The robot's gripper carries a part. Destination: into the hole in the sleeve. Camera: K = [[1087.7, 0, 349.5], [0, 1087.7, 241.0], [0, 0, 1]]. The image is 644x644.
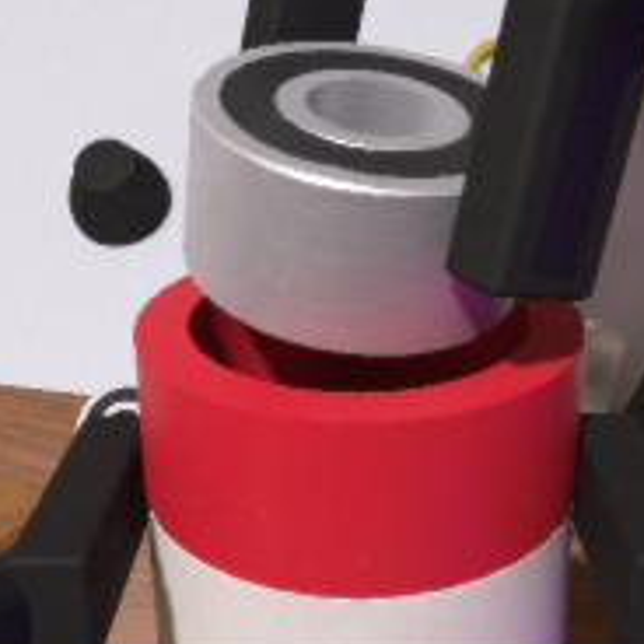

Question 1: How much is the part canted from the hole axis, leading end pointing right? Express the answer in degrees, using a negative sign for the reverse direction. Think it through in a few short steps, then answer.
Leading end at (352, 254)
10 mm back along its center line: (365, 162)
If it were straight, that would be at (351, 154)
The difference has a component of 14.1 px right
At about 10.74 px/mm, that's 14.1 / 10.74 = 1.3 mm
Its tail end leans asin(1.3 / 10) = 7° that way, so its leading end points left
Final answer: -7
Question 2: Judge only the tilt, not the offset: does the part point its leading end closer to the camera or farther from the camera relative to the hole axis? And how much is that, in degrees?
farther, 11°
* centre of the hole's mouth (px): (358, 315)
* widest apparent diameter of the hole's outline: 343 px
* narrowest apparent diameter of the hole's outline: 135 px
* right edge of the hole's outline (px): (528, 314)
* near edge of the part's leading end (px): (347, 353)
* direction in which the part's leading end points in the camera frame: [-0.12, 0.86, 0.50]
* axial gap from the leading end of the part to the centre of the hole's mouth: 5.8 mm
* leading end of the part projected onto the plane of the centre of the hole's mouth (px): (352, 309)
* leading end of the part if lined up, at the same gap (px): (358, 259)
